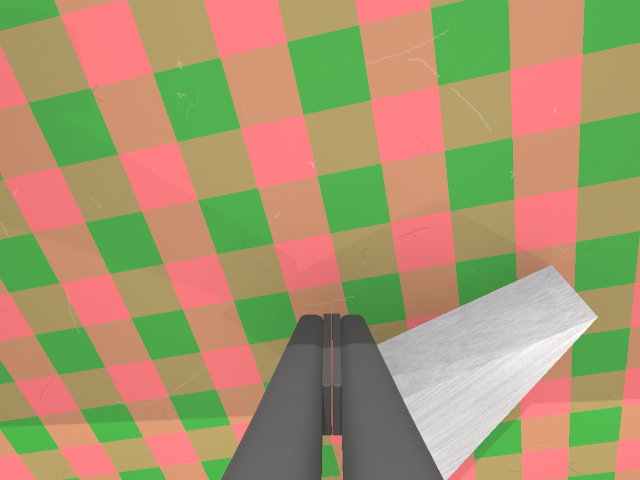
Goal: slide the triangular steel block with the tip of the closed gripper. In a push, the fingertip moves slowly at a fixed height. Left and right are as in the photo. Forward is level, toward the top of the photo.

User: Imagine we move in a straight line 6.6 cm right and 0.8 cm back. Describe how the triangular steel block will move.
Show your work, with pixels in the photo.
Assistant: The push goes from (331, 336) to (552, 360).
In the photo, it goes mostly right.
The center of mass is at (440, 384).
The push's line passes above the center of mass.
Pushing right, above the center of mass, turns it clockwise.
Answer: It slides, and turns clockwise by about 30° (seen from above).

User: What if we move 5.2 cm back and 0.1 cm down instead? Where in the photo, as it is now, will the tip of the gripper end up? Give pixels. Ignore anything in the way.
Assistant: (330, 454)

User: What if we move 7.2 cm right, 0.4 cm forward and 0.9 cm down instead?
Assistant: (567, 310)

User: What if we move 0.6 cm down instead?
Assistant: (331, 324)
